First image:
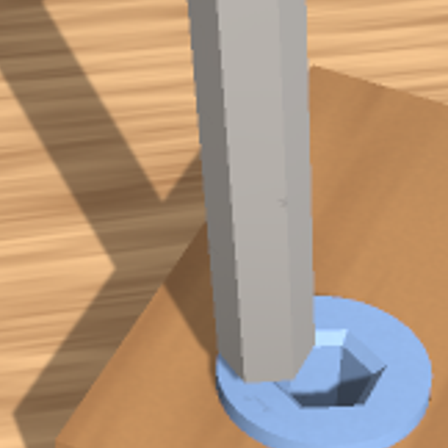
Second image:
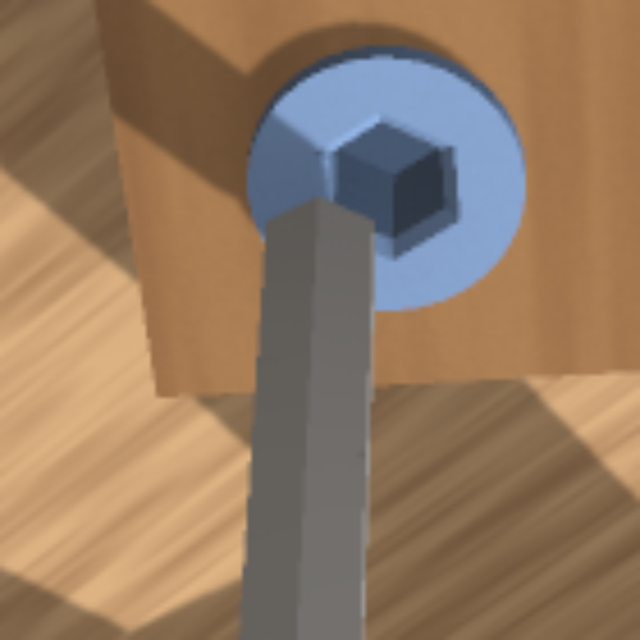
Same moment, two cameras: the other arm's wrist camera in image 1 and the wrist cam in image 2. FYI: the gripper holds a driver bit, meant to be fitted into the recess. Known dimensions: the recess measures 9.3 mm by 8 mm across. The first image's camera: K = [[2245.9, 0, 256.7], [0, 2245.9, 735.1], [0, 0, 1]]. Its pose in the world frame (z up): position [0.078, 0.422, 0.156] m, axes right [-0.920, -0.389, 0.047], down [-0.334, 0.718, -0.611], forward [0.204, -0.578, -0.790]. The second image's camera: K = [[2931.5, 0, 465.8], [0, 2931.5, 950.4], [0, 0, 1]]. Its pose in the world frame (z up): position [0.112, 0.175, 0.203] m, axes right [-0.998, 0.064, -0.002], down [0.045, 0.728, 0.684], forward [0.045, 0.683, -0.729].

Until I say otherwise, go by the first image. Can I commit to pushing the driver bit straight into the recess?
No. Swing the driver bit's rear end 4° to the right and 10° away from the viewer, pivoting on its tip. Roll it 4° anticlockwise, as seen from its rear end. Move the driver bit 5 mm to the right and 1 mm away from the viewer. Then guide it straight in.
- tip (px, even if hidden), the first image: (266, 351)
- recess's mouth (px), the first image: (324, 368)
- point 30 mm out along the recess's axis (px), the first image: (350, 93)
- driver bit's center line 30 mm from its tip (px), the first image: (253, 113)
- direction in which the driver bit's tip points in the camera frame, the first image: [0.04, 0.47, 0.88]
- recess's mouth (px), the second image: (386, 188)
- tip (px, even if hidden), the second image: (321, 240)
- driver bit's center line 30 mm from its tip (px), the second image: (306, 548)
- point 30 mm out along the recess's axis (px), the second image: (375, 422)
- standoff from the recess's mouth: 2 mm
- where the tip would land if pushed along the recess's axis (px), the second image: (322, 224)
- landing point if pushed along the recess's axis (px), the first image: (265, 370)
